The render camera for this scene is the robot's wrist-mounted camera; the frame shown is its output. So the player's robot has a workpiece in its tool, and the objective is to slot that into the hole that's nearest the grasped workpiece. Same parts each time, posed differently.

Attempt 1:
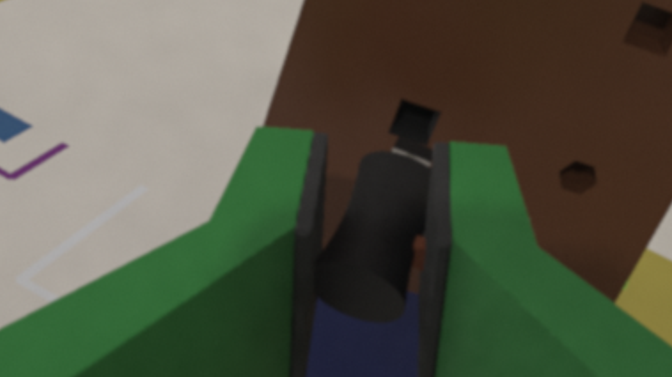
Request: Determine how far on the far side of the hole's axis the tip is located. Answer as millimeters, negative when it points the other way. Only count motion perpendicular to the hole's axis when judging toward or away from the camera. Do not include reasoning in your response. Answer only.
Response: -0.3
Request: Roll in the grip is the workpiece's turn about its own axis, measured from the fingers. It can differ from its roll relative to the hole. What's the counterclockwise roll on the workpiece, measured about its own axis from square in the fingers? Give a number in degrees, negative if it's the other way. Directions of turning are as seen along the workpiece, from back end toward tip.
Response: -12.9
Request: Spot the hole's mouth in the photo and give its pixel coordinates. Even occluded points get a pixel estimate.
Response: (414, 122)
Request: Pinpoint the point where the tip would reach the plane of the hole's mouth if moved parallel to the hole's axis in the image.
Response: (416, 121)

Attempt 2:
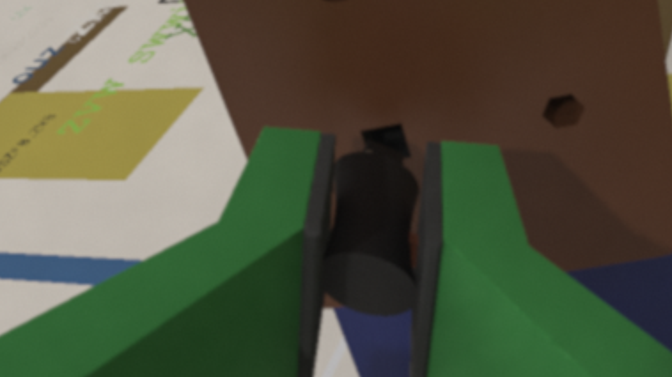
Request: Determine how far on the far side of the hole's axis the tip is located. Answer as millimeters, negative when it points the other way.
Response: -1.7
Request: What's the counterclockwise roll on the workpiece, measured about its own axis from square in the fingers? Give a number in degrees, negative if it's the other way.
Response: -21.1
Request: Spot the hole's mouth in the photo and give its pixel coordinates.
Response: (386, 144)
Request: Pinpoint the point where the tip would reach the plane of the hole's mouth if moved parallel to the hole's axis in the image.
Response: (380, 133)

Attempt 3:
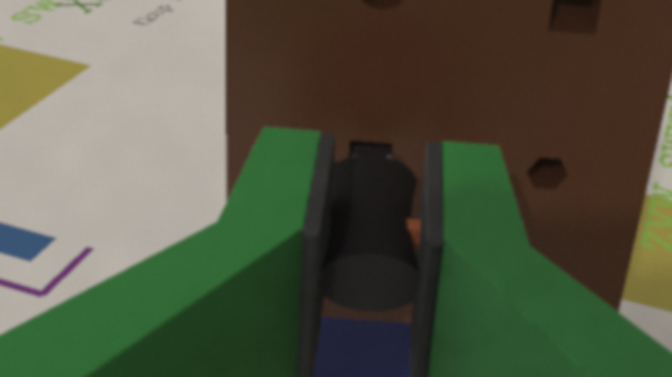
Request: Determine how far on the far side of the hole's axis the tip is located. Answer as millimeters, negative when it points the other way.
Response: -3.0
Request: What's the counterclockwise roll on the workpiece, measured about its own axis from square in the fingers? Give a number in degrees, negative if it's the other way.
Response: -0.3
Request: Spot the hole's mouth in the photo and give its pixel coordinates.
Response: (369, 160)
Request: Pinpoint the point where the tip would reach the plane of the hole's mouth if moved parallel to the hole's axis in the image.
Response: (372, 141)
